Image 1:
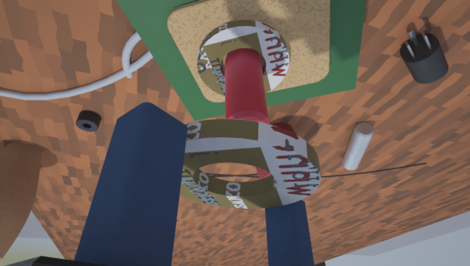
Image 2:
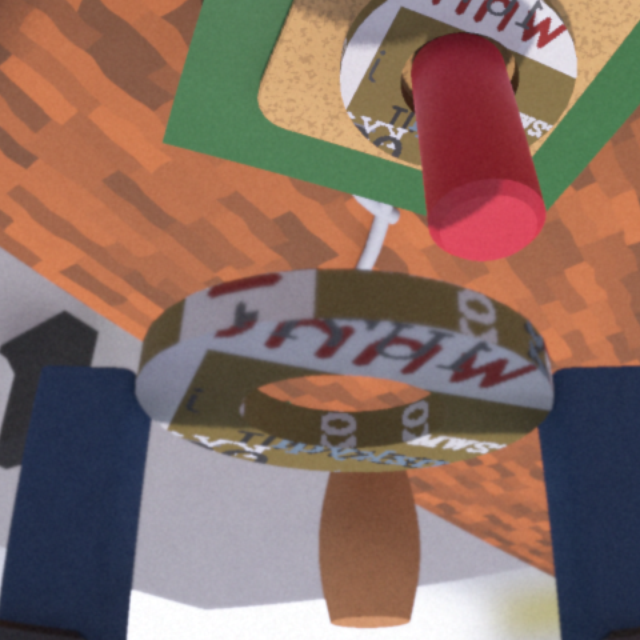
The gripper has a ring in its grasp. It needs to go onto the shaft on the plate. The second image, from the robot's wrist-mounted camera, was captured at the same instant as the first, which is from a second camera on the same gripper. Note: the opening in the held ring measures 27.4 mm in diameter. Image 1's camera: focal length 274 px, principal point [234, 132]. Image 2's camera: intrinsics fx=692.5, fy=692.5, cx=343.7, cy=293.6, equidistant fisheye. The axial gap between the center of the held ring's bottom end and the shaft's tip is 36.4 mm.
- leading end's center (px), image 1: [235, 165]
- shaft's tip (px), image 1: [247, 127]
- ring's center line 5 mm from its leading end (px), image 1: [234, 179]
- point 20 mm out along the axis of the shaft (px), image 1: [249, 162]
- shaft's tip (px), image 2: [489, 229]
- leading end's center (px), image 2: [344, 375]
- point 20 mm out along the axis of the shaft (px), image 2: [504, 321]
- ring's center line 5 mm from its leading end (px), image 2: [343, 410]
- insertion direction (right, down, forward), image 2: [0.00, -0.80, 0.59]
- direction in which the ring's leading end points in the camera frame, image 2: [0.03, -0.86, 0.50]
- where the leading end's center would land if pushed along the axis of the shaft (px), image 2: [344, 184]
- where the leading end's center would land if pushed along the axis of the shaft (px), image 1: [232, 88]

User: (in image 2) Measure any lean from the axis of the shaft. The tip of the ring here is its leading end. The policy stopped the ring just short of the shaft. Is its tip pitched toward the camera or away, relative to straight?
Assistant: Its tip is pitched toward the camera.

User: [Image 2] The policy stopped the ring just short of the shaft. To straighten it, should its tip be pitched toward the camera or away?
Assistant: Its tip should be pitched away from the camera.

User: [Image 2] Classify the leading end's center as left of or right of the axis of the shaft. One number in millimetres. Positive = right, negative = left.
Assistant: -24.2

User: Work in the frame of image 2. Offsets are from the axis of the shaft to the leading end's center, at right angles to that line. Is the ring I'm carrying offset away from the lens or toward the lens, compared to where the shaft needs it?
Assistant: It's offset toward the lens.

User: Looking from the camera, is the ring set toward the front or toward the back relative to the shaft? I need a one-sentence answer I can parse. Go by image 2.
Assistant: It is set toward the front.

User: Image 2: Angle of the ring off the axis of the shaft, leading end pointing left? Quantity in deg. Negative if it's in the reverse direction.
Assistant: -2.4

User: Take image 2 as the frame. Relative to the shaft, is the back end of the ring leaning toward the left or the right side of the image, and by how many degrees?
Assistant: Toward the left side, 2.4 degrees
